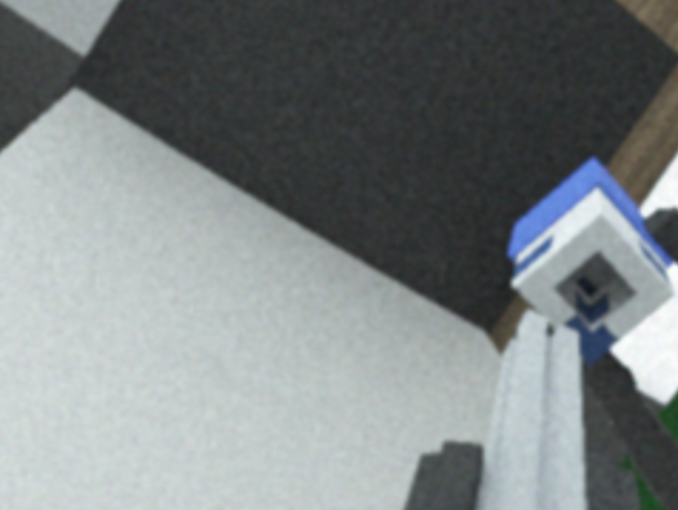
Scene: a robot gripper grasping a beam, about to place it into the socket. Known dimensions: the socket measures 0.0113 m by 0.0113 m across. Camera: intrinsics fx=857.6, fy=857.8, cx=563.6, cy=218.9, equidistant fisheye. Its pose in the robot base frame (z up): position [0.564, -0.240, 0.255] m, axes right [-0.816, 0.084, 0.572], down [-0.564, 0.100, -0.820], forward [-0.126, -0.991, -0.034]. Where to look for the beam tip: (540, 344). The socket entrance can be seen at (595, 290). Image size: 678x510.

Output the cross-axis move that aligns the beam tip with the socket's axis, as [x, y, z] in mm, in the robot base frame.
[-3.5, 1.8, 12.3]
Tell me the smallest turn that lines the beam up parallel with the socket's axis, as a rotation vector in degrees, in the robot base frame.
[0, 0, 0]
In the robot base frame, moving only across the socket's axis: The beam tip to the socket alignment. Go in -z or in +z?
+z
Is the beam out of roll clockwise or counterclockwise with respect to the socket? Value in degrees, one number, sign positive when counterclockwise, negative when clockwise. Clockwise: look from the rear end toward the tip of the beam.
21
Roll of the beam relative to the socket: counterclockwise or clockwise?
counterclockwise
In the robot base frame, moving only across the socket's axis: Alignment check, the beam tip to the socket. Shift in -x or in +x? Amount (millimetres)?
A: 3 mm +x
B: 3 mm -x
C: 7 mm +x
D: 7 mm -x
B
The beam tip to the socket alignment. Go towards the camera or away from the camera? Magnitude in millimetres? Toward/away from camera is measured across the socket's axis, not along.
towards, 8 mm
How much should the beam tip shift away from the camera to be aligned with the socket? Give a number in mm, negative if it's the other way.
-8
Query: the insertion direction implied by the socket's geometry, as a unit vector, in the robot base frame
[0.00, -0.99, 0.15]
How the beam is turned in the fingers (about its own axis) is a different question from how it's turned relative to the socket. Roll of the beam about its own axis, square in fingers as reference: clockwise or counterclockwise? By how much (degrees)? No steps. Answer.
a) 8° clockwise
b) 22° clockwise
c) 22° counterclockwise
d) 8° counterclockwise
b
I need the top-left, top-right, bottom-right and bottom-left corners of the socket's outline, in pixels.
(552, 288), (598, 249), (638, 293), (592, 331)
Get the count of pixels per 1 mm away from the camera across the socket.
5.2
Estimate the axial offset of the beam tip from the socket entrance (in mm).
6 mm
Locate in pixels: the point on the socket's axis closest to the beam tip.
(596, 301)
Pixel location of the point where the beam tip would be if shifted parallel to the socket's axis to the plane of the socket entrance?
(541, 332)
